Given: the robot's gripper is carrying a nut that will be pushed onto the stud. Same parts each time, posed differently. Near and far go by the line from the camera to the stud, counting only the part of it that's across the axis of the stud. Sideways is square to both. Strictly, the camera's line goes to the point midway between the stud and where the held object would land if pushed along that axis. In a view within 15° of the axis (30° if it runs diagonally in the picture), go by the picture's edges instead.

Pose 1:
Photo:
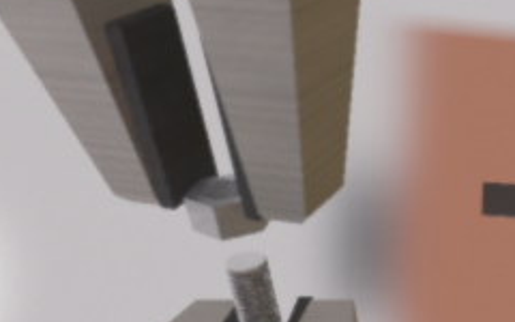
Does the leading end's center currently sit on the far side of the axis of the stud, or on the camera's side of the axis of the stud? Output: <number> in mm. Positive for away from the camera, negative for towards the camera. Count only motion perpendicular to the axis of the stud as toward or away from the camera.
0.0

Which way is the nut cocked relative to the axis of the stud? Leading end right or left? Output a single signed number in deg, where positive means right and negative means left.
0

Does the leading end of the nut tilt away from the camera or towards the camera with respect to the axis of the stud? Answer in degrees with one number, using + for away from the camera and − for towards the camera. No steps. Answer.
0

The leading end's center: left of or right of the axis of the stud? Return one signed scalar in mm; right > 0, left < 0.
0.0

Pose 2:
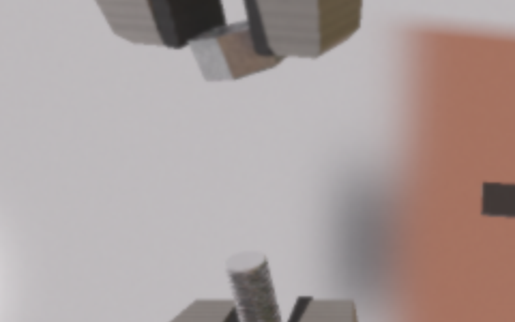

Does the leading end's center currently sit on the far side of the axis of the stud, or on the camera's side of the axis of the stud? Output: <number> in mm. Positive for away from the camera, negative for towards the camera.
+2.2

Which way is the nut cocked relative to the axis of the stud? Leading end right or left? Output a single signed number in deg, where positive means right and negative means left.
+10

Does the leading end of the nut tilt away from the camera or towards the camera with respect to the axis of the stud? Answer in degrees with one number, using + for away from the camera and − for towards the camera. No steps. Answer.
-7

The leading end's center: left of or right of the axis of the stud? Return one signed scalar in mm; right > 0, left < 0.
+6.1

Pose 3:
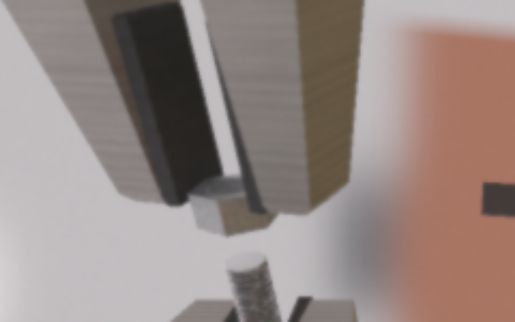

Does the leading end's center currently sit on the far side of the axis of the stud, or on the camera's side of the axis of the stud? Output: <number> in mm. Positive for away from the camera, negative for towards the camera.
-1.2

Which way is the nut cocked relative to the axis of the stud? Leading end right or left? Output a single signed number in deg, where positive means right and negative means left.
-1

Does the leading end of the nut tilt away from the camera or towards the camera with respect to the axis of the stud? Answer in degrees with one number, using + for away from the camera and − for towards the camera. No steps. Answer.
-5

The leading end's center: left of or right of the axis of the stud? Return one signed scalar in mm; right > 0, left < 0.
+0.7
